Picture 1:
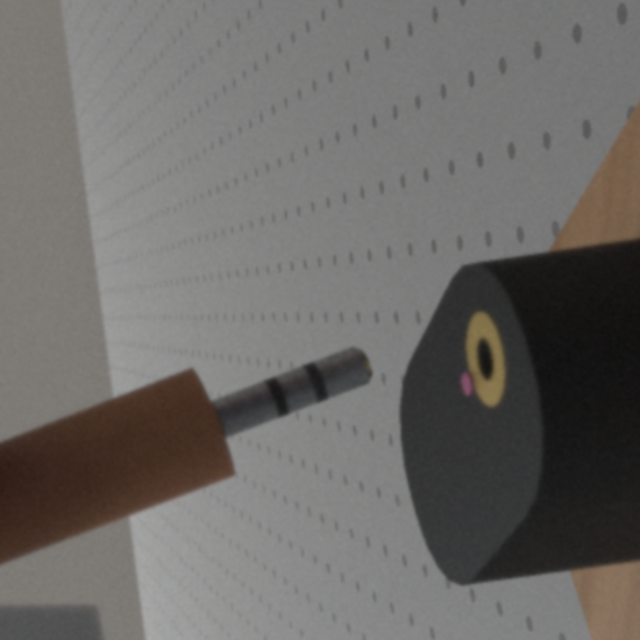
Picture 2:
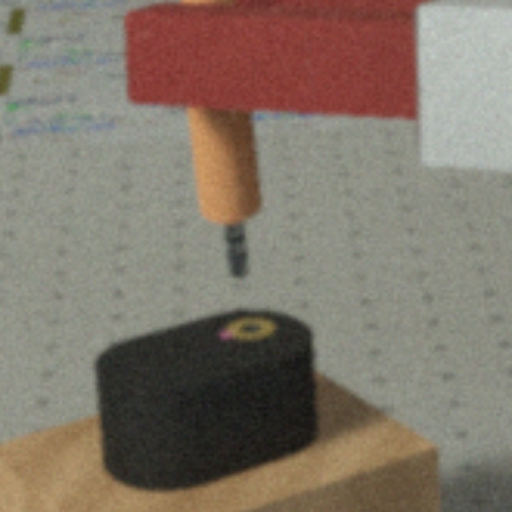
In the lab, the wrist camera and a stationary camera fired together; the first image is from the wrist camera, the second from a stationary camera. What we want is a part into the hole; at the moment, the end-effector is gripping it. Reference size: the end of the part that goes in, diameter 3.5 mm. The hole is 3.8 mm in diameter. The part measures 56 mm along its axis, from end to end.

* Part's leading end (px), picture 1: [366, 362]
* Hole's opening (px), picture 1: [485, 359]
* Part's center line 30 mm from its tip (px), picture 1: [41, 487]
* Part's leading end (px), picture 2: [239, 274]
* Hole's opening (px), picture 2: [250, 328]
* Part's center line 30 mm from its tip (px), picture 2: [221, 124]
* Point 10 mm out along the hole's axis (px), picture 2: [247, 274]
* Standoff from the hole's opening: 0.010 m
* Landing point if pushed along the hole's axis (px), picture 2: [242, 326]
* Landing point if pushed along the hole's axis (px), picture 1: [478, 346]

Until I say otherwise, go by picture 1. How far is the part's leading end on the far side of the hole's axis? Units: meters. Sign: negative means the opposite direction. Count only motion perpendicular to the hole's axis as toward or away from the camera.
0.001

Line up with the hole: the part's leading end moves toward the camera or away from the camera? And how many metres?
Toward, 0.001 m

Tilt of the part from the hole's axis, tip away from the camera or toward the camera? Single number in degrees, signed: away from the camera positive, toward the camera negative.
-4

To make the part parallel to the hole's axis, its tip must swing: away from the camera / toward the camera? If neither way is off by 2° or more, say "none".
Away

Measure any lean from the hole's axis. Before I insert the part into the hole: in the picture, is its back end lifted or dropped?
Dropped

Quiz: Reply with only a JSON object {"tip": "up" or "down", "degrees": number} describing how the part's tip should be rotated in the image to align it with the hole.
{"tip": "down", "degrees": 13}
